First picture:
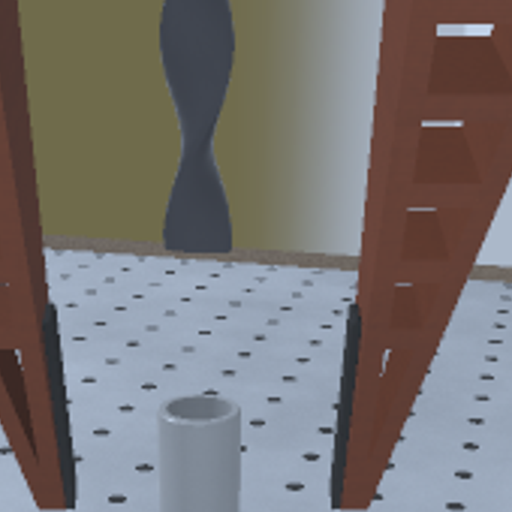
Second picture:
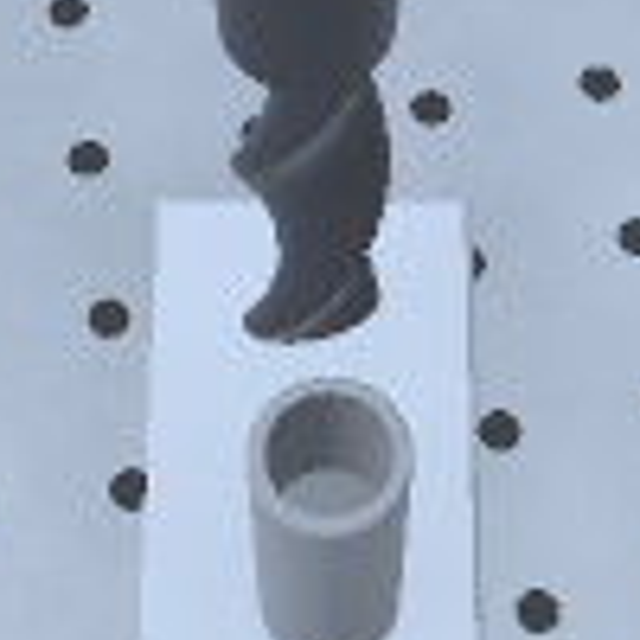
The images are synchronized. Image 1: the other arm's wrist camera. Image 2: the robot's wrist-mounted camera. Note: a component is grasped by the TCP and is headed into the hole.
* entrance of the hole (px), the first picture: (199, 408)
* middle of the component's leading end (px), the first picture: (197, 249)
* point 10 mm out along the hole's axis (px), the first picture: (199, 357)
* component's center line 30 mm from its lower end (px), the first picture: (197, 65)
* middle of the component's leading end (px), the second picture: (311, 311)
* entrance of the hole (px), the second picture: (329, 453)
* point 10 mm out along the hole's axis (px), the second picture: (329, 417)
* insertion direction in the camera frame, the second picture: [0.00, 0.49, 0.87]
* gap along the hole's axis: 29.2 mm
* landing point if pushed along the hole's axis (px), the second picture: (313, 428)
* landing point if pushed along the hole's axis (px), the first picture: (198, 402)
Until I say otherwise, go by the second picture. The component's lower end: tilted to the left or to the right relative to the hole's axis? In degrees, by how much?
0 deg
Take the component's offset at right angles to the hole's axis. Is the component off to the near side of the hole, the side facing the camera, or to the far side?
far
